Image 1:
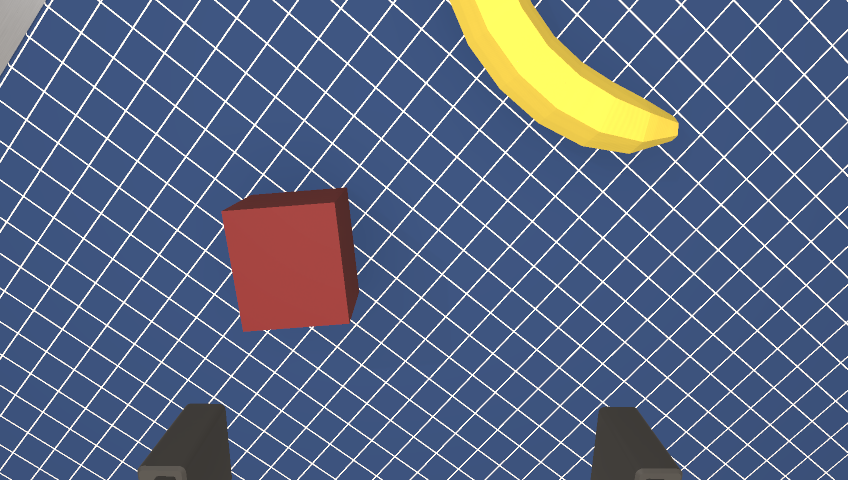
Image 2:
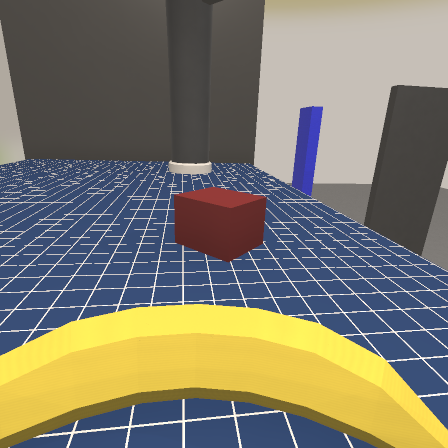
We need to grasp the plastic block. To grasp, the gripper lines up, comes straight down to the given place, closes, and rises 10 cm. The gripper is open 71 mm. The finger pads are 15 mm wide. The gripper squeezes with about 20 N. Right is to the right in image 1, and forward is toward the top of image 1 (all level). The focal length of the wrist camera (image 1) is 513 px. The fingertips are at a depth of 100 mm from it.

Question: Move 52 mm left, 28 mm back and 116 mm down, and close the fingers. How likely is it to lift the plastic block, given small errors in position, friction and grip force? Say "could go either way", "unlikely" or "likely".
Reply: unlikely

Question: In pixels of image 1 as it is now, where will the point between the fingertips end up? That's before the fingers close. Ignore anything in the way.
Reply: [292, 327]

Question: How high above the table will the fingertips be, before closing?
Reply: 43 mm
